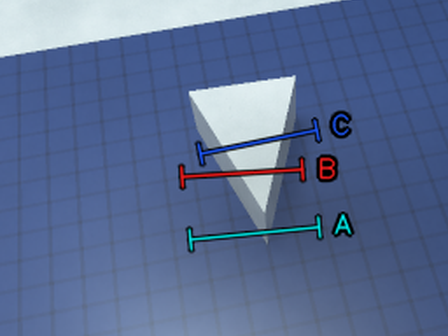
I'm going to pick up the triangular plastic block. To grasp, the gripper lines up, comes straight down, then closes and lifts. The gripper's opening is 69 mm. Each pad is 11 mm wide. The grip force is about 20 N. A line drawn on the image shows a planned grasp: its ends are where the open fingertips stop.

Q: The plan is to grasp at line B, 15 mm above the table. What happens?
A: It's held firmly, and lifts cleanly.
